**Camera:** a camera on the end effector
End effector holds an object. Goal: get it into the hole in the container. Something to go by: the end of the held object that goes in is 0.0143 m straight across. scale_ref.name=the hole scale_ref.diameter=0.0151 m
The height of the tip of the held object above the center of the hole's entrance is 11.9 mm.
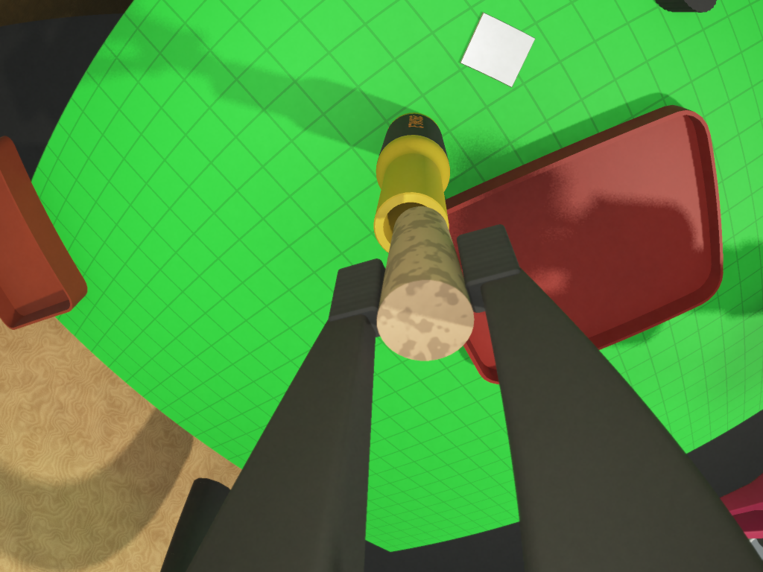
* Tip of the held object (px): (420, 232)
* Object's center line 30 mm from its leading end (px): (424, 296)
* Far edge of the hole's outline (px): (410, 252)
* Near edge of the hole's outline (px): (411, 202)
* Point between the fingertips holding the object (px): (422, 260)
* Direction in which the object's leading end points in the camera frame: [0.07, -0.49, 0.87]
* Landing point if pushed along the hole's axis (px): (420, 212)
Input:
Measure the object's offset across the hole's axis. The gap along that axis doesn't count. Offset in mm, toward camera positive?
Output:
4.7 mm
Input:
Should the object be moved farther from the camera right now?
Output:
Yes
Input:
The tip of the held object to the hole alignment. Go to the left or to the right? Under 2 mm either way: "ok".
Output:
Left
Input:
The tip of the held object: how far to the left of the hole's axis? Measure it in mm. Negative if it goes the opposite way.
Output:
-2.4
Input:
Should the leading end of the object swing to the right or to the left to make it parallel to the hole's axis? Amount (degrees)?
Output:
Right, 1°
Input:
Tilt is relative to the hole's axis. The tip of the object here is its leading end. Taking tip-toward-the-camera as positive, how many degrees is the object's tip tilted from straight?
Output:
-5 degrees
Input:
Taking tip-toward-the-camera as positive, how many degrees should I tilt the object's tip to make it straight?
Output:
5 degrees
